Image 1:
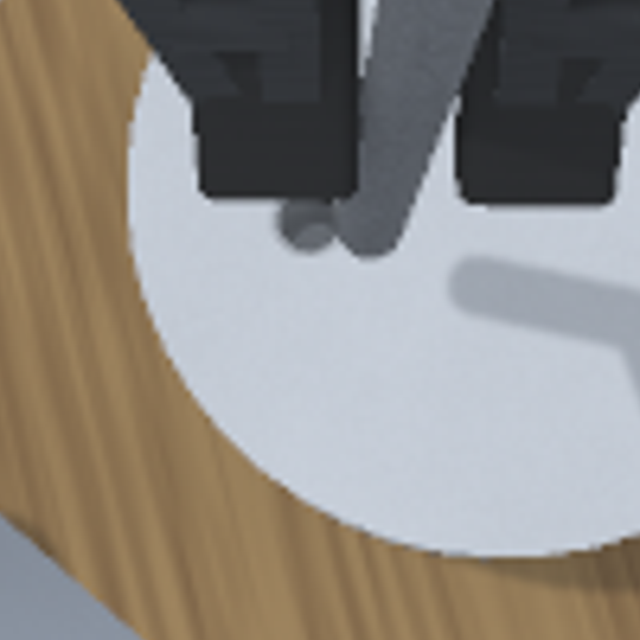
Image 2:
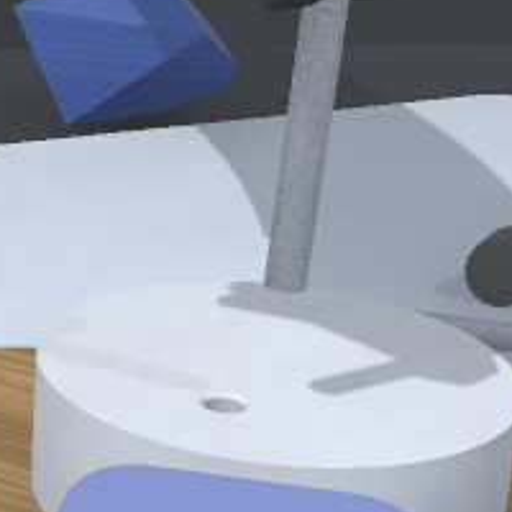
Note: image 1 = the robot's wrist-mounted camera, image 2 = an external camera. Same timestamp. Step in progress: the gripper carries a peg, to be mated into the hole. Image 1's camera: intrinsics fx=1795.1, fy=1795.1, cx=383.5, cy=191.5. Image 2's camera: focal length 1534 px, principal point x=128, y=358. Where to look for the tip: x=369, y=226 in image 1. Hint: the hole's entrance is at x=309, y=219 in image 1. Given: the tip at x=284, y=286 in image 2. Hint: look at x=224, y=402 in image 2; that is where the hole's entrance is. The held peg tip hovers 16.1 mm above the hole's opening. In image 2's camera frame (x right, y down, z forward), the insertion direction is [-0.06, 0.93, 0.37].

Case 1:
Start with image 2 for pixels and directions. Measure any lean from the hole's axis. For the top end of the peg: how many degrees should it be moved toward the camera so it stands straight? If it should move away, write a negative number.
+3°
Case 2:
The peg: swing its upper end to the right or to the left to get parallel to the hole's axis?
Left
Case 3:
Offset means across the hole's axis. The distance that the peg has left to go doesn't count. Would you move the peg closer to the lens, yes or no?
Yes
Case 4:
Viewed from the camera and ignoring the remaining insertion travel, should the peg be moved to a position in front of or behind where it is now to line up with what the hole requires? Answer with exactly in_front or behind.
in_front
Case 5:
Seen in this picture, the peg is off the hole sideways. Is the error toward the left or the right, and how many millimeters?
Toward the right, 6.4 mm
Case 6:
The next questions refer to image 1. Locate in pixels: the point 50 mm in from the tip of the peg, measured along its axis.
x=417, y=57
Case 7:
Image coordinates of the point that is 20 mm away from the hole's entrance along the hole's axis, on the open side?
x=297, y=172
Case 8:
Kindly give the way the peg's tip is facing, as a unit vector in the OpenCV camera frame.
[-0.06, 0.21, 0.98]
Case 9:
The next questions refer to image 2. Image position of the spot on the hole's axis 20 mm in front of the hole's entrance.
x=237, y=260
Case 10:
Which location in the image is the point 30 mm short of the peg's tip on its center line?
x=318, y=56
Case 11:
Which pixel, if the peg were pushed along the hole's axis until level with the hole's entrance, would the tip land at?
x=272, y=399
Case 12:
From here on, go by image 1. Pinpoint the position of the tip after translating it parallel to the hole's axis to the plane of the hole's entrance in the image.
x=372, y=258
